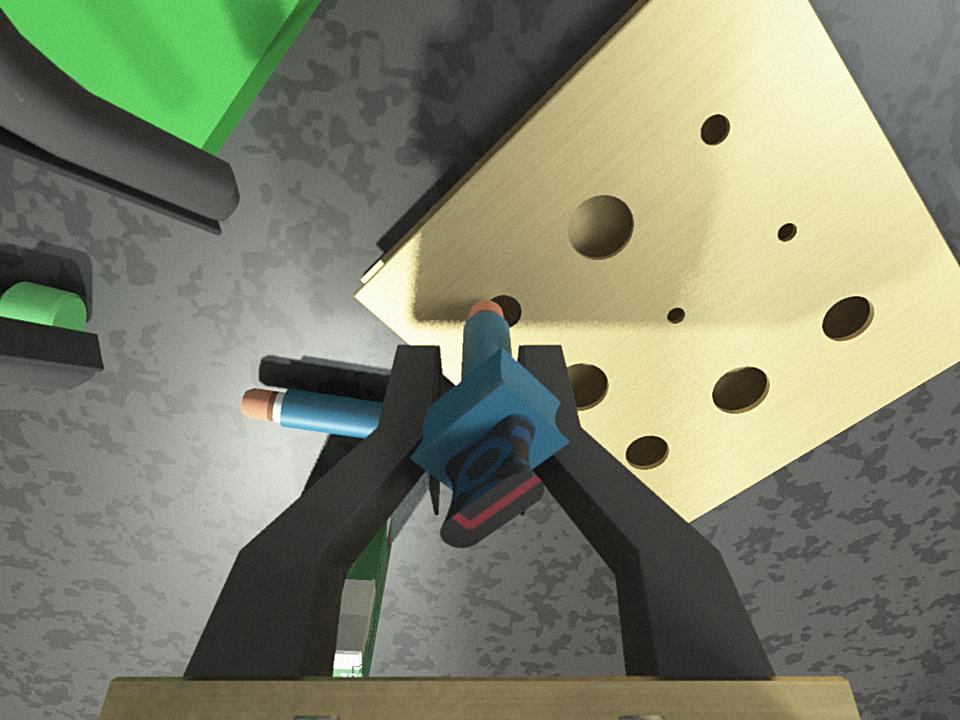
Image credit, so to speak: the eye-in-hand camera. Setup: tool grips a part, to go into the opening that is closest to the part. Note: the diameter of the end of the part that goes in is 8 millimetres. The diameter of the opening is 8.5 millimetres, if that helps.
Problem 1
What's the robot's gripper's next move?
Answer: Shift the part 4.0 mm right. Then guide it straight in.

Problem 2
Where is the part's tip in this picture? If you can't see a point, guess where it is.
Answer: x=485, y=313

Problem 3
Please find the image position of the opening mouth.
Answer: x=503, y=312

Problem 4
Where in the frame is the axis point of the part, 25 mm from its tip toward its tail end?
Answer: x=487, y=365

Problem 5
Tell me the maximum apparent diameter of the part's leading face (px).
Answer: 26

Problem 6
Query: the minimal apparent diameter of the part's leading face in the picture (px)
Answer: 24

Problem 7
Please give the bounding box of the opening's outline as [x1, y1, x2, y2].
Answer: [485, 295, 521, 328]

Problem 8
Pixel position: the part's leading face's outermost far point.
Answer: x=486, y=325

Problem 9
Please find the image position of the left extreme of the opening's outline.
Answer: x=485, y=313

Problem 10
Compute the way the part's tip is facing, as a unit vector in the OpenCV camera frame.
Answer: [0.00, -0.49, 0.87]

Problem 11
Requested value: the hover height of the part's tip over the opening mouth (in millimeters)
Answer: 0.2

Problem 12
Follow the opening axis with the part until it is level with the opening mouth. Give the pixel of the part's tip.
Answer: x=485, y=312
